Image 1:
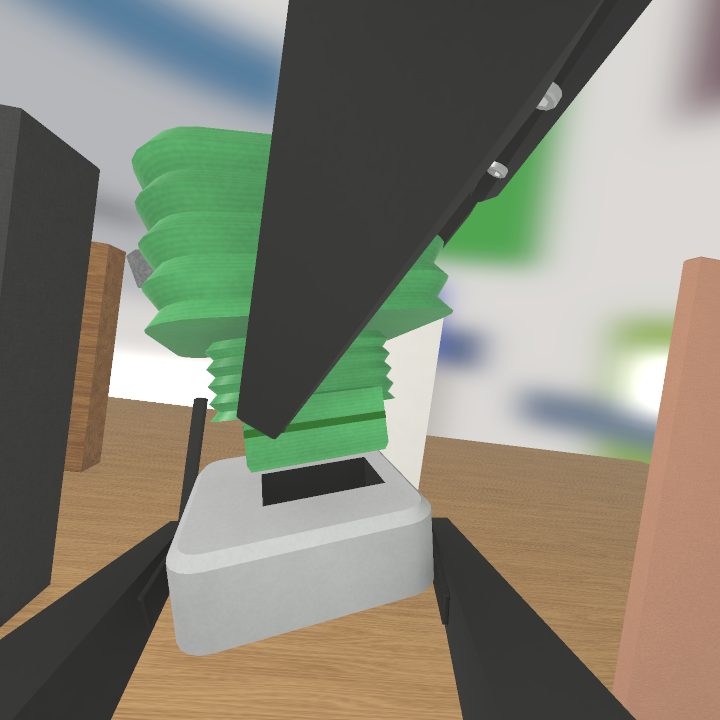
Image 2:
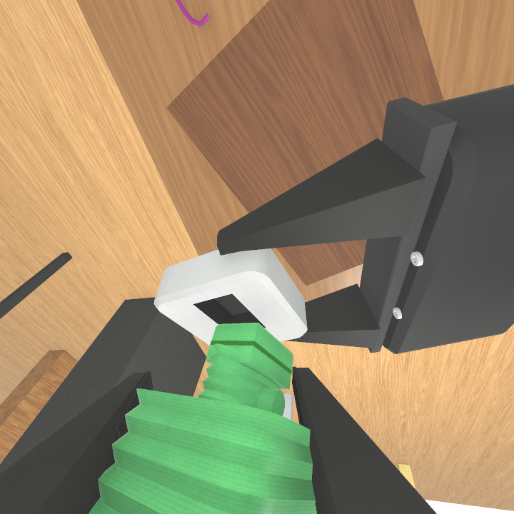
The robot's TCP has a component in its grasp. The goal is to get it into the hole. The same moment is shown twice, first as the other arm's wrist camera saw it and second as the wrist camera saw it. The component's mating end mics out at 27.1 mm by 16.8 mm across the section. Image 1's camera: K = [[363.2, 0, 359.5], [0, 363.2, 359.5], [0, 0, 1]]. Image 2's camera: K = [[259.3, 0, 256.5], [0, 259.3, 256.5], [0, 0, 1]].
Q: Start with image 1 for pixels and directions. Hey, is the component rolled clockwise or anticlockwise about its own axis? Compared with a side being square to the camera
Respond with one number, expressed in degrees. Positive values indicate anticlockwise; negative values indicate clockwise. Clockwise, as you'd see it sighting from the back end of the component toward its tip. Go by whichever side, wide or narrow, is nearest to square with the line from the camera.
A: +10
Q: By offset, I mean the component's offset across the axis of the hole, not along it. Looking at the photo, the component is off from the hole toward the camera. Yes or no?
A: Yes
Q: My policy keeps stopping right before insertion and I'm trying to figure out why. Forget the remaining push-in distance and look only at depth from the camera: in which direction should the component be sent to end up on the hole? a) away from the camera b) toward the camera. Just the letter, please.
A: a
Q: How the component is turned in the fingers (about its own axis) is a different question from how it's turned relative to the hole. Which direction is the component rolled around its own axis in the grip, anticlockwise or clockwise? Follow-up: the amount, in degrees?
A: 29 deg anticlockwise
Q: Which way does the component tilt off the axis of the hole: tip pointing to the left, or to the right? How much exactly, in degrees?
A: 1 deg right
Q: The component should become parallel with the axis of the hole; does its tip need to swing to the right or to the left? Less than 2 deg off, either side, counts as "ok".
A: ok
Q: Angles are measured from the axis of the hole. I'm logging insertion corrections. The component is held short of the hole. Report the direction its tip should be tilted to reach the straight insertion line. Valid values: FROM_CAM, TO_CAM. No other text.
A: FROM_CAM
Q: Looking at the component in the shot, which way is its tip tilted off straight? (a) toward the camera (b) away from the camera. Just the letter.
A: a
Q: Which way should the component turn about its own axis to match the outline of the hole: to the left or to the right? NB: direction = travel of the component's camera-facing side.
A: Left
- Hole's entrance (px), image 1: x=320, y=478
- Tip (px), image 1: x=314, y=454
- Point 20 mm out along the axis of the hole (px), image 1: x=313, y=397
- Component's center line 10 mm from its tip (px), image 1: x=309, y=406
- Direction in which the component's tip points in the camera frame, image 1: [0.12, 0.99, -0.07]
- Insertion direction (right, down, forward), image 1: [0.06, 0.99, 0.12]
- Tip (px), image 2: x=257, y=339
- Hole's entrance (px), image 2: x=231, y=316
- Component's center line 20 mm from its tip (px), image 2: x=244, y=400
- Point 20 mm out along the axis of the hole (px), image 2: x=225, y=368
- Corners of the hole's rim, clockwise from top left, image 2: x=192, y=304, x=232, y=293, x=265, y=327, x=230, y=334
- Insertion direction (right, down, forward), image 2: [0.03, -0.74, 0.67]
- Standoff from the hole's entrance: 10.3 mm
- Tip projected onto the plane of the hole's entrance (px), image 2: x=258, y=313
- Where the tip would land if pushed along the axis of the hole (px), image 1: x=318, y=500
